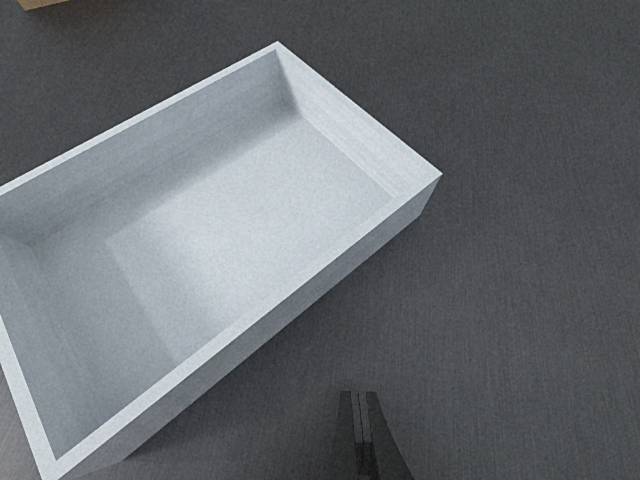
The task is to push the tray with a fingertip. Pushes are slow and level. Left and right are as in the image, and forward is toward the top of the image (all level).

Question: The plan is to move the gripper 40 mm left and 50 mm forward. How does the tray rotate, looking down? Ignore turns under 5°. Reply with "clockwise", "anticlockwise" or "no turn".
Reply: no turn

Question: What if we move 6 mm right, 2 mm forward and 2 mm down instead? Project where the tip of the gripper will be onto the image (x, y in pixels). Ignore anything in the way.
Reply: (375, 399)

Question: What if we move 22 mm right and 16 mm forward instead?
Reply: (416, 353)
